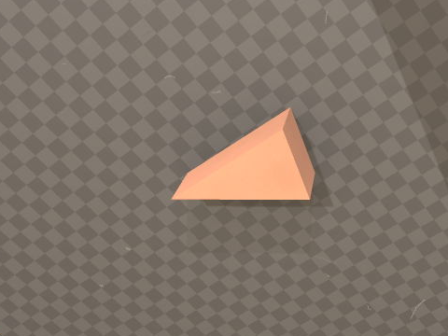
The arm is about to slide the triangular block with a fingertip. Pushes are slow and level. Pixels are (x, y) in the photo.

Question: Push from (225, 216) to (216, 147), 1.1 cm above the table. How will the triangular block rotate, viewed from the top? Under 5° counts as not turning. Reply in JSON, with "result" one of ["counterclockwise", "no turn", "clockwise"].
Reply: {"result": "clockwise"}
